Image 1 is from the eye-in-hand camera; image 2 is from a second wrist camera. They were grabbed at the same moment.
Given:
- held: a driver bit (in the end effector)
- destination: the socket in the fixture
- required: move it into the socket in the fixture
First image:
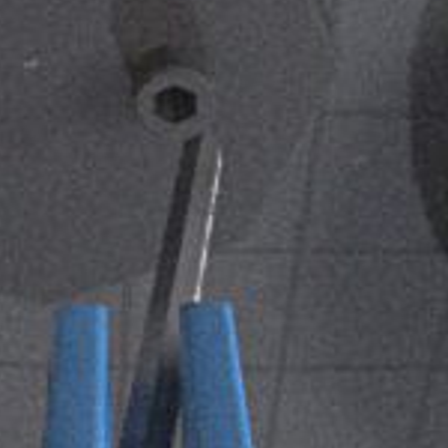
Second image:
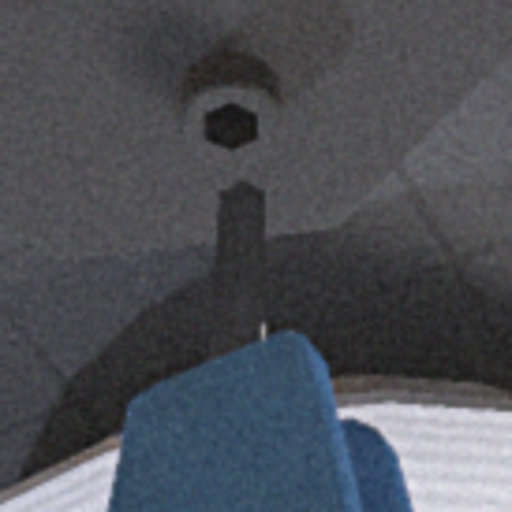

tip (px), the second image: (242, 202)
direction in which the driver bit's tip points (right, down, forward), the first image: [0.14, -0.43, 0.89]
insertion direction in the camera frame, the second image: [-0.03, -0.49, 0.87]
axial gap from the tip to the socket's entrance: 6.8 mm
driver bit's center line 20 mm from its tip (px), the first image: (177, 284)
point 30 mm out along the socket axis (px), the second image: (237, 396)
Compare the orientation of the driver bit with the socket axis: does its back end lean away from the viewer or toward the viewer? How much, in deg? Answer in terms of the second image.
toward, 10 degrees
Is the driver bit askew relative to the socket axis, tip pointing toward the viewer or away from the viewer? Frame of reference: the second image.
away
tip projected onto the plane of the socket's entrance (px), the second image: (241, 149)
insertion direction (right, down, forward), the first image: [-0.03, -0.48, 0.88]
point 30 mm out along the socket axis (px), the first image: (191, 318)
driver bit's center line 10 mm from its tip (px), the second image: (240, 269)
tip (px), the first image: (202, 149)
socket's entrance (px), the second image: (230, 126)
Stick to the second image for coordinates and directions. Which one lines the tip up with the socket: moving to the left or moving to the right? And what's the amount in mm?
left, 0.8 mm
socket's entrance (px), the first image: (175, 105)
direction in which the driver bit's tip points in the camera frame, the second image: [0.00, -0.34, 0.94]
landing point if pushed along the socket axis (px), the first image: (198, 108)
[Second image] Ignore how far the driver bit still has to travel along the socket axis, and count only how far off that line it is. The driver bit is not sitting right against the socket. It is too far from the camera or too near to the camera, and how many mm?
Too far from the camera, by 2.2 mm.
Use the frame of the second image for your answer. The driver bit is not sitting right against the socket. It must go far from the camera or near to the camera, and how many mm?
Near to the camera, by 2.2 mm.
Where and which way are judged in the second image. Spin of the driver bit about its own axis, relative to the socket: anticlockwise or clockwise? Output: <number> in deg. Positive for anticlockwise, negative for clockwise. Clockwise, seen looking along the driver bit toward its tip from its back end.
0
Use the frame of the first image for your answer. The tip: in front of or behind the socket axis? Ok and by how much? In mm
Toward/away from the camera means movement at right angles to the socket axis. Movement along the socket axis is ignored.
behind, 0.6 mm
